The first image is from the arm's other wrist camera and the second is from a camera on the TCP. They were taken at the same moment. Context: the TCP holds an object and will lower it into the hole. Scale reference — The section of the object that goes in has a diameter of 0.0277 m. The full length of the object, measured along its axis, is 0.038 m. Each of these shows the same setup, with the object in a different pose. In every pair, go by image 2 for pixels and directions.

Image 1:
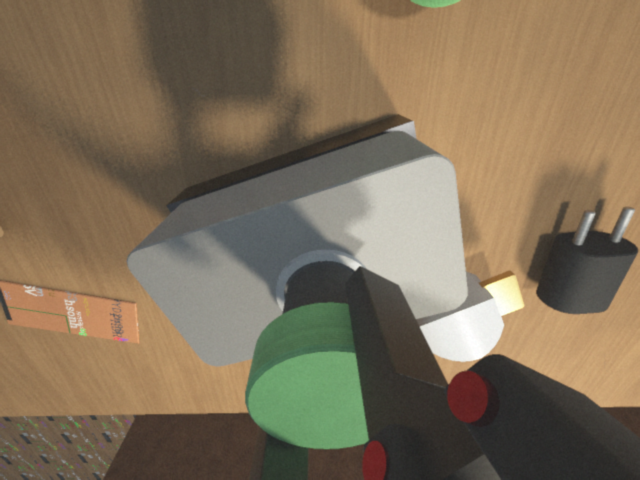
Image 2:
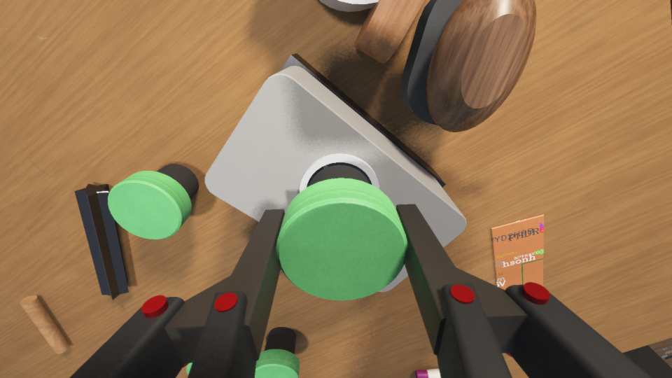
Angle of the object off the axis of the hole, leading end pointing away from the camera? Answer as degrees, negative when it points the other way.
0
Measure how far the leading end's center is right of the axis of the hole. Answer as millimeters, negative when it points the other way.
0.0
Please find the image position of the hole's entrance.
(339, 193)
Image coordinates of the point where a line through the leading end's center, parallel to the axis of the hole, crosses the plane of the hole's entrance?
(339, 193)

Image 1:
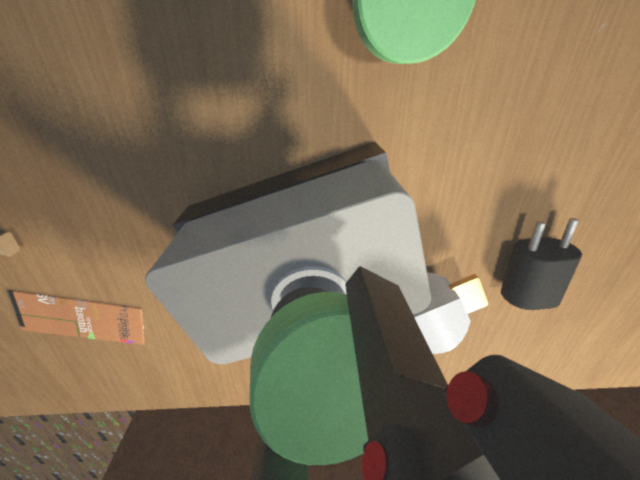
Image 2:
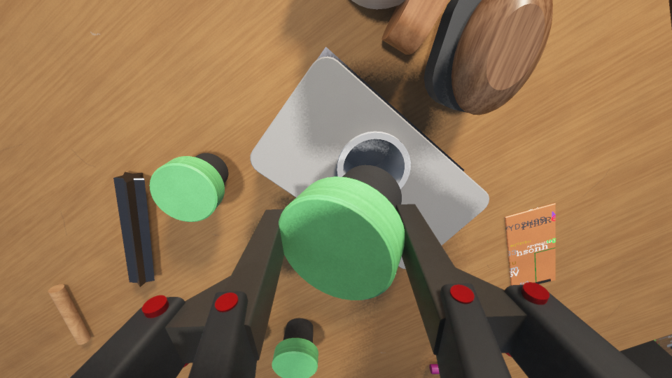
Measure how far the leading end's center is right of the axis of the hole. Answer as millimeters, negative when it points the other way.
-4.9
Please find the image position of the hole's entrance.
(373, 169)
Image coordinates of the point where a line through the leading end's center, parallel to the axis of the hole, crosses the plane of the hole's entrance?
(365, 179)

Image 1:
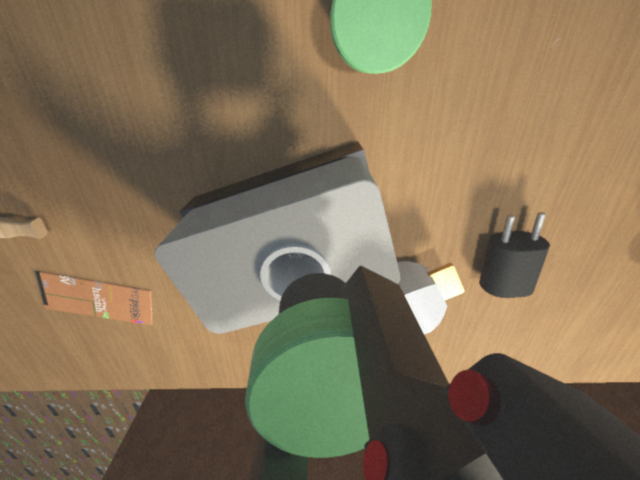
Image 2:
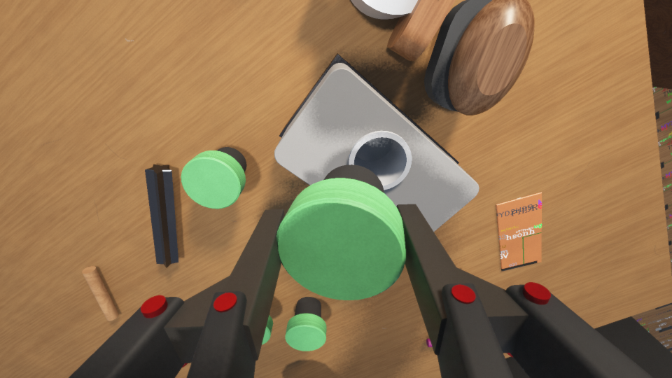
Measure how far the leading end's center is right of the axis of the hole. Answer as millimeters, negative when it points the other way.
-16.3
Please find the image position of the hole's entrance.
(380, 162)
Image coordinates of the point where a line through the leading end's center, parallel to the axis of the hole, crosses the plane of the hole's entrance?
(348, 161)

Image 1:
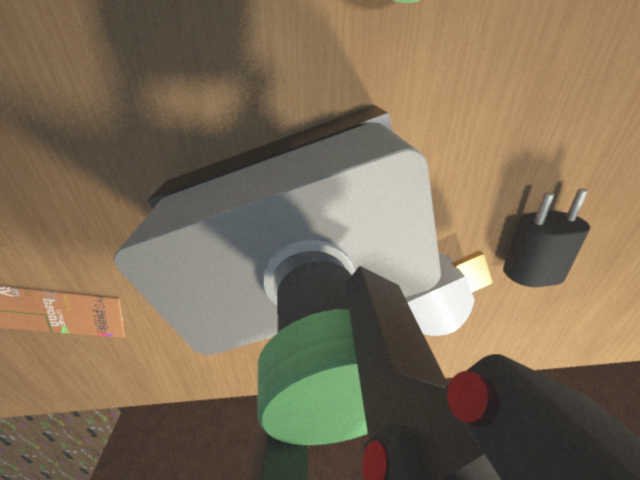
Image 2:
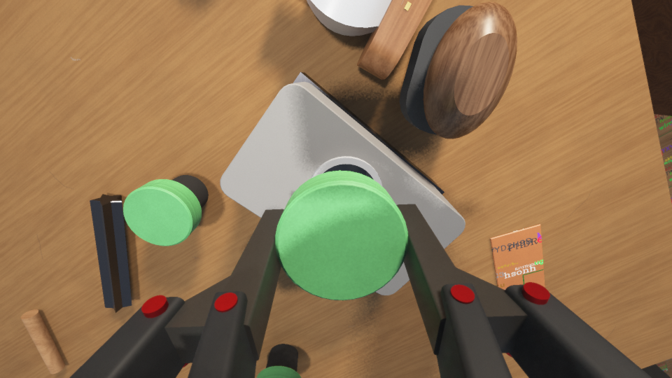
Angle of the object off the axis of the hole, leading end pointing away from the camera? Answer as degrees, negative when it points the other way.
6
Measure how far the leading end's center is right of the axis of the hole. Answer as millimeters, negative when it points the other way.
-3.2
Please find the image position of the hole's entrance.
(345, 193)
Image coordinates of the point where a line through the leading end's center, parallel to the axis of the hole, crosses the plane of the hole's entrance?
(338, 194)

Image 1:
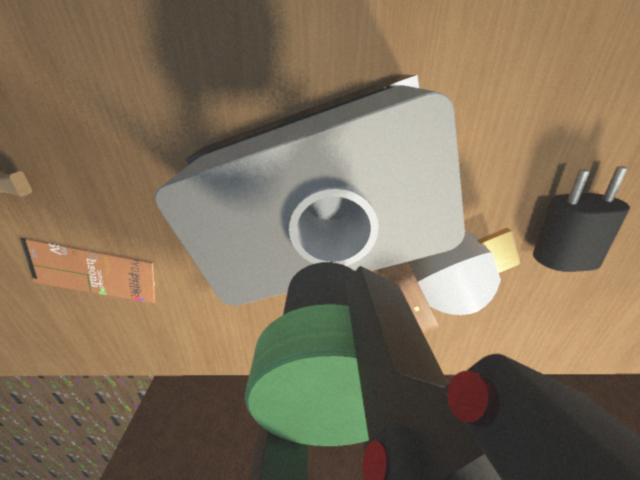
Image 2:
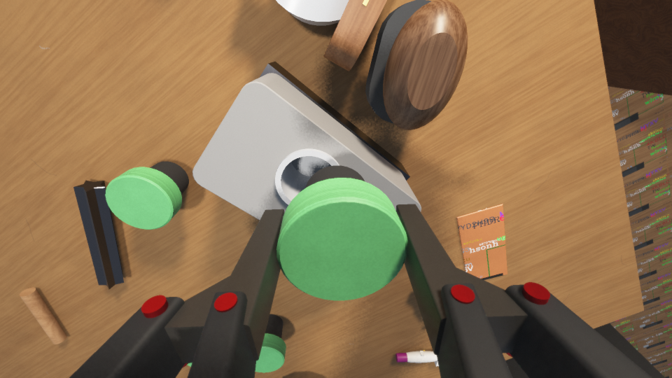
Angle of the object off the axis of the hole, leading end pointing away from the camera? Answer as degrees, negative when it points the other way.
1
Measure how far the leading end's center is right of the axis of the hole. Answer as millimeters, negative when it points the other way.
12.1
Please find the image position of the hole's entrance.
(309, 183)
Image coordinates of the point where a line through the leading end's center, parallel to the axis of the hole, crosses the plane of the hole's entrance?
(334, 174)
